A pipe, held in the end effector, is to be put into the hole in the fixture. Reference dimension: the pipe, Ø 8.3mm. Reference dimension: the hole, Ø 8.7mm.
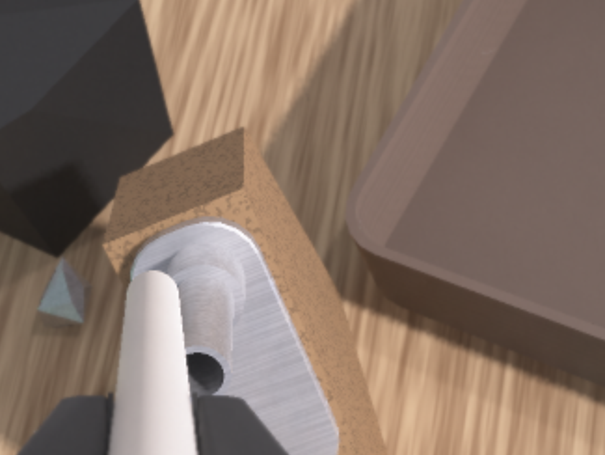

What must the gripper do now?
Tilt the pipe's back end 2° to the left and 15° away from the viewer, pivoting on its tip. Shift the pipe 8.8 mm to the right and 14.2 mm away from the viewer. Then slide it straight in.
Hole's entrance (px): [197, 375]
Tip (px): [152, 296]
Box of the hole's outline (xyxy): [171, 352, 224, 398]
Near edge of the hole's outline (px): [200, 352]
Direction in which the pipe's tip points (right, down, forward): [0.00, -0.25, 0.97]
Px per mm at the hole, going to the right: 6.0
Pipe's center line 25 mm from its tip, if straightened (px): [141, 370]
